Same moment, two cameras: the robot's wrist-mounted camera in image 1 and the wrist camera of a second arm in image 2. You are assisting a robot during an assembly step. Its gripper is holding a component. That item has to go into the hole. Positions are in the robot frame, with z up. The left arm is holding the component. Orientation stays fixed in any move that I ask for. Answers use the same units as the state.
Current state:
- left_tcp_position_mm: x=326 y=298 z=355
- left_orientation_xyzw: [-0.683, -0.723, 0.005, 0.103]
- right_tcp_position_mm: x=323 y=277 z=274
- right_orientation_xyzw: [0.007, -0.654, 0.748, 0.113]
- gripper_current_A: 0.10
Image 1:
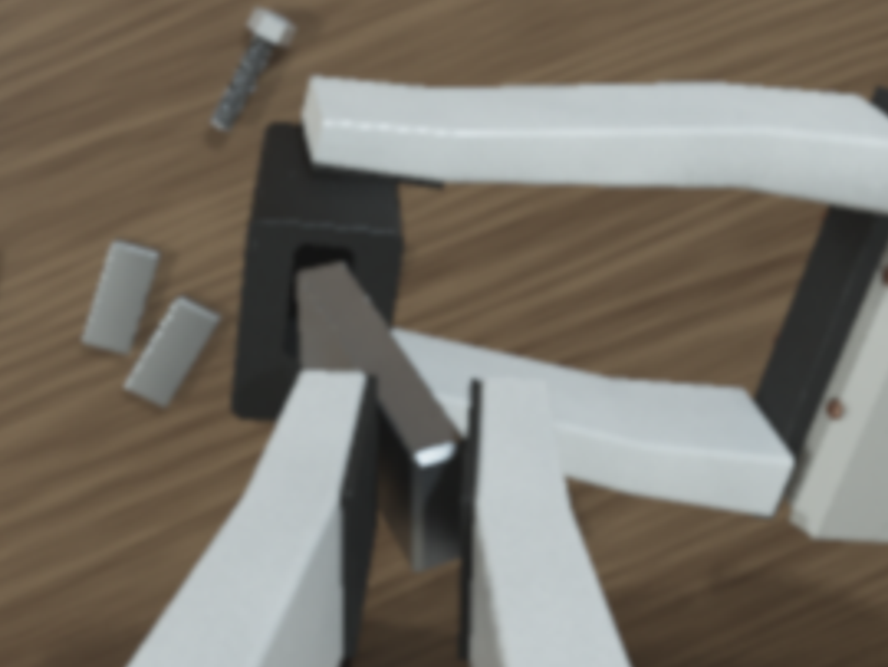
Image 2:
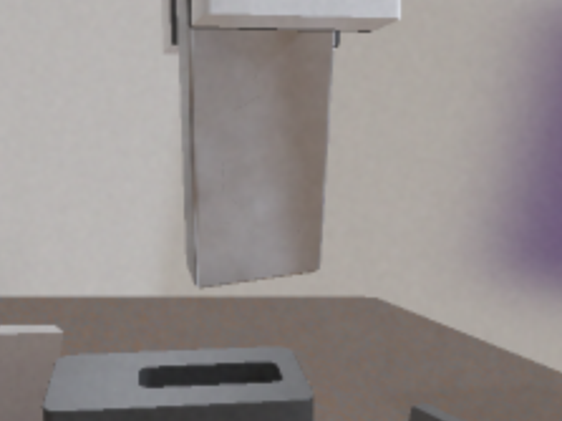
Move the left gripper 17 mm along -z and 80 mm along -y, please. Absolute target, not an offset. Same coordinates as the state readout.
x=326 y=218 z=338
